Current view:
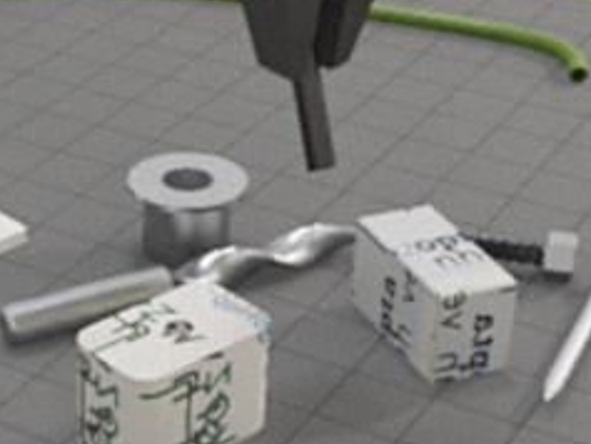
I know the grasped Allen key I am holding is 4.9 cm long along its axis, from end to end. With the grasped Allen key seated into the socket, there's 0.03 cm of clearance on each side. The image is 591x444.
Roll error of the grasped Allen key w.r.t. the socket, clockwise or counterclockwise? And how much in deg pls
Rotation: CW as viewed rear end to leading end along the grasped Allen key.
Unclear from this view: somewhere between 28° clockwise and 8° counterclockwise. I'd look again from closer, or from another side.

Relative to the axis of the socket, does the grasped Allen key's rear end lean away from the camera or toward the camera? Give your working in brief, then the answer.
If it were straight, the grasped Allen key would be seen about 64° from end-on
It's seen about 88° from end-on
Its rear end leans 88 - 64 = 24° away from the camera, so its leading end points toward the camera
So: away

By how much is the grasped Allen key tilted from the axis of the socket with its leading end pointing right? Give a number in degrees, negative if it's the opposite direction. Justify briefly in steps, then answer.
Leading end at (322, 169)
20 mm back along its center line: (308, 88)
If it were straight, that would be at (327, 94)
The difference has a component of 18.6 px left
At about 4.2 px/mm, that's 18.6 / 4.2 = 4.4 mm
Its rear end leans asin(4.4 / 20) = 13° that way, so its leading end points right
So: 13

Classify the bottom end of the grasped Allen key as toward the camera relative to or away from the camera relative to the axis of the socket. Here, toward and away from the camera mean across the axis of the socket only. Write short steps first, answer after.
Leading end at (322, 169), socket at (179, 327)
Gap along the axis ≈ 28.1 mm
Pushed straight in, it lands at (314, 269)
Its miss has a component of 64.4 px away from the camera
Scale that way ≈ 2.07 px/mm
Offset = 64.4 / 2.07 = 31.1 mm
So: away

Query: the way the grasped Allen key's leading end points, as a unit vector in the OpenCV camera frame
[0.19, 0.98, 0.10]
